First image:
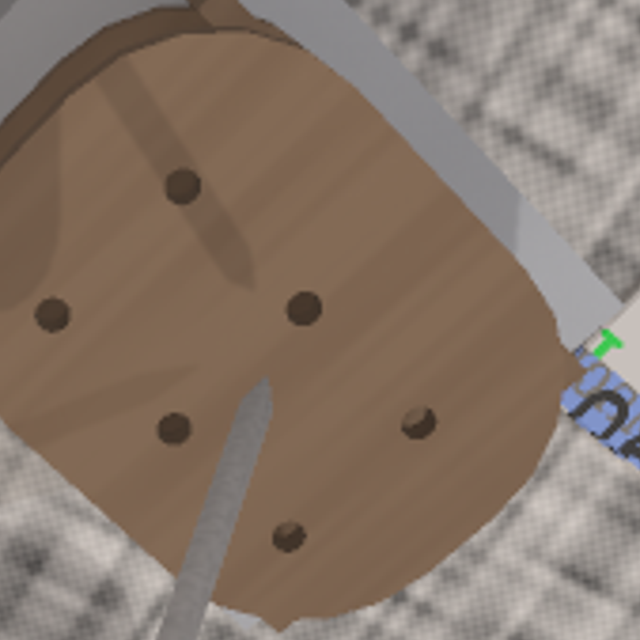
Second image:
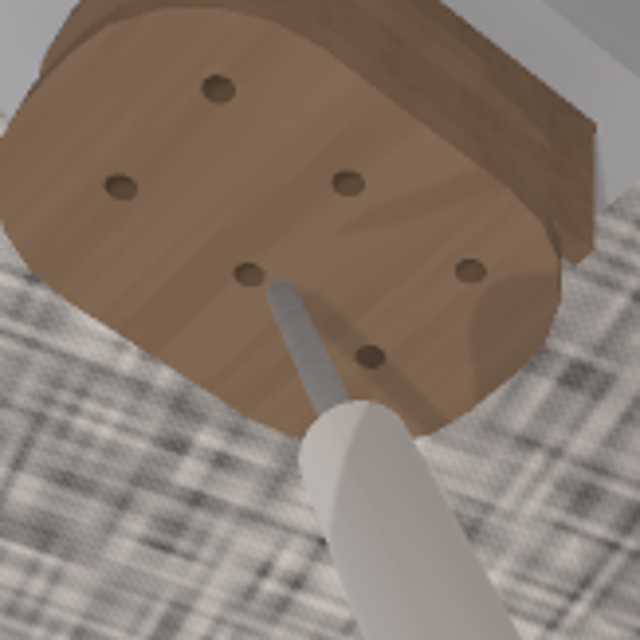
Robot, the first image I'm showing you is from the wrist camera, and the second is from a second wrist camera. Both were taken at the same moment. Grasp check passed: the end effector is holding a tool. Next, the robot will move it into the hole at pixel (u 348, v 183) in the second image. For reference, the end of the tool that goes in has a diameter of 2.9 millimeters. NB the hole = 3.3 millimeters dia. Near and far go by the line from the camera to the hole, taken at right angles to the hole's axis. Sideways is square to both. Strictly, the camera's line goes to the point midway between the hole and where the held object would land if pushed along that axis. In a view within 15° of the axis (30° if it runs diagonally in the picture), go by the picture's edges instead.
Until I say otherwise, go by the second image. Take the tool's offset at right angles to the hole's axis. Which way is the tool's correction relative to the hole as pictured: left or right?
Right
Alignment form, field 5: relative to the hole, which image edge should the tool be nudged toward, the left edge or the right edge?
Right edge
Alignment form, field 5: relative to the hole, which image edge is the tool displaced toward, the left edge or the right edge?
Left edge
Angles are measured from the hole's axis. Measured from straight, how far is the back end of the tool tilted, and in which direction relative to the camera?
24.1°, toward the camera
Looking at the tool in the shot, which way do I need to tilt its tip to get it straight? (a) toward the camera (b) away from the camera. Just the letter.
a
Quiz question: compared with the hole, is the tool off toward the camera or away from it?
Away from it
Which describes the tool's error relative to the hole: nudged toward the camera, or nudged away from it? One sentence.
It's nudged away from the camera.
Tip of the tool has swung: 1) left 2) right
1
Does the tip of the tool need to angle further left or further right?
Further right
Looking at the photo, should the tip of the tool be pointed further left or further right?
It should be pointed further right.
